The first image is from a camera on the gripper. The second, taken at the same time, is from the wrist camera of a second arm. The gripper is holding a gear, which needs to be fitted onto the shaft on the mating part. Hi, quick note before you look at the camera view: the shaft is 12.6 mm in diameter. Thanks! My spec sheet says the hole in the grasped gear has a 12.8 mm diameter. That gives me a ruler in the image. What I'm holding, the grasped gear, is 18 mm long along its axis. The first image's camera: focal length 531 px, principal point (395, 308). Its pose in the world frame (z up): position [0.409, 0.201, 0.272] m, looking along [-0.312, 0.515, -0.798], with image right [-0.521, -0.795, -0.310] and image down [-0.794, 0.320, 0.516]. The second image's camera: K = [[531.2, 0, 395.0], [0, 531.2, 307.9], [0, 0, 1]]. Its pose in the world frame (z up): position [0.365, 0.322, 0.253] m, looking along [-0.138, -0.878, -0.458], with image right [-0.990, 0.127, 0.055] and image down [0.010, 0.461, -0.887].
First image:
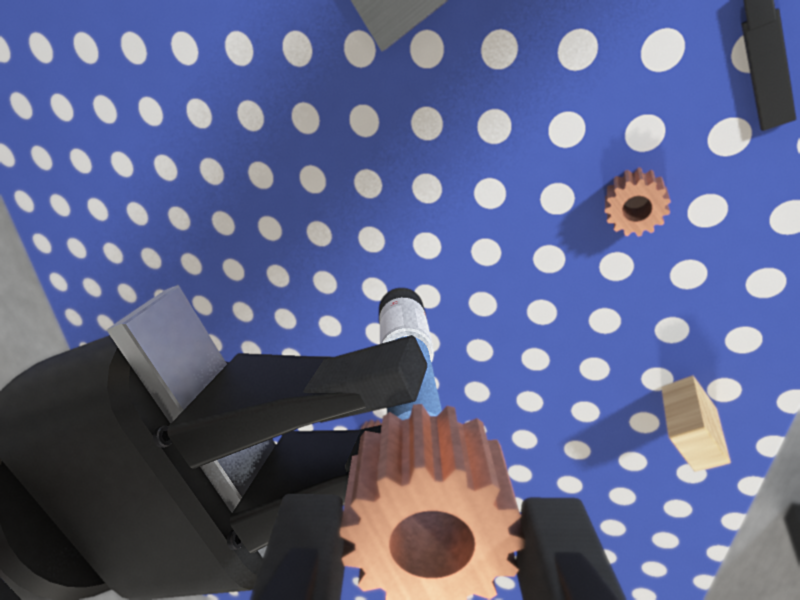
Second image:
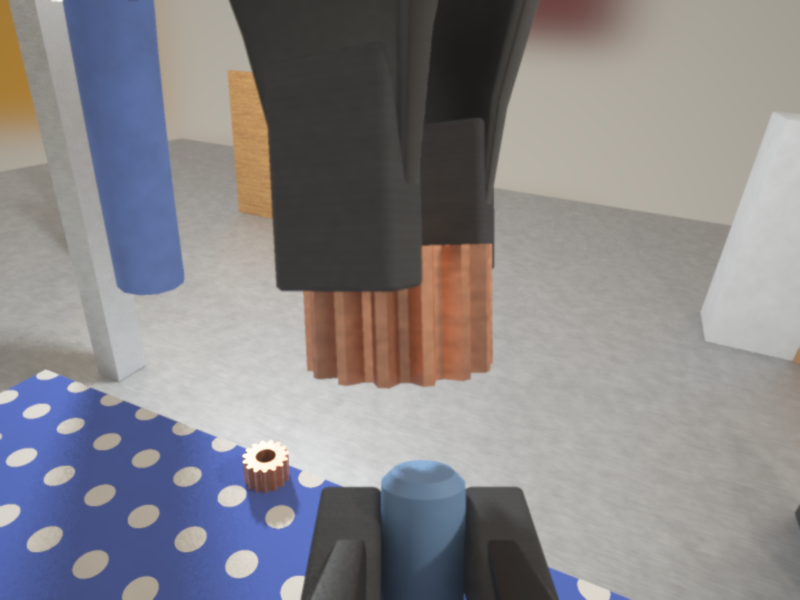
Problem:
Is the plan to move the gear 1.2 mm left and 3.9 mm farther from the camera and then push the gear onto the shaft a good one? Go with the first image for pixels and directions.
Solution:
No. Swing the gear's rear end 3 degrees right, pivoting on its leading end. Then make that move, and guide it straight on.
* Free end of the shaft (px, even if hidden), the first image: (417, 440)
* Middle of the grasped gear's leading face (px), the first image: (427, 471)
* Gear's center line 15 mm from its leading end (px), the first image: (431, 532)
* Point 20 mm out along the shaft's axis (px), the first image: (425, 506)
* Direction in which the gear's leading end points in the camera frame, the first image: [0.02, -0.34, 0.94]
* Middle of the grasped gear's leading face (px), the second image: (399, 364)
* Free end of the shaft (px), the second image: (423, 471)
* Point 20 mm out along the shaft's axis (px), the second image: (423, 337)
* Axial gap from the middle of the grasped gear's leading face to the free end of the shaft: 15.7 mm
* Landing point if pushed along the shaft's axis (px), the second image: (399, 465)
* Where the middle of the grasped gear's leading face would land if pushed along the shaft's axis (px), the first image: (421, 423)

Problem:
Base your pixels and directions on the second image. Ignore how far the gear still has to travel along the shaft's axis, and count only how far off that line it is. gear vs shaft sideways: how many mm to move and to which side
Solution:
3.5 mm, right

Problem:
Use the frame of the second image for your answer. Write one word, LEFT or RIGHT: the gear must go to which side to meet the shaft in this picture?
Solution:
RIGHT

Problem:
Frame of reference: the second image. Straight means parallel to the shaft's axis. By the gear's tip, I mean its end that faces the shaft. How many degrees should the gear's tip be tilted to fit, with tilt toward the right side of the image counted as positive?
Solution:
-2°

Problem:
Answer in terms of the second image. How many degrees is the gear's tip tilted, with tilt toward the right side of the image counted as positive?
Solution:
2°
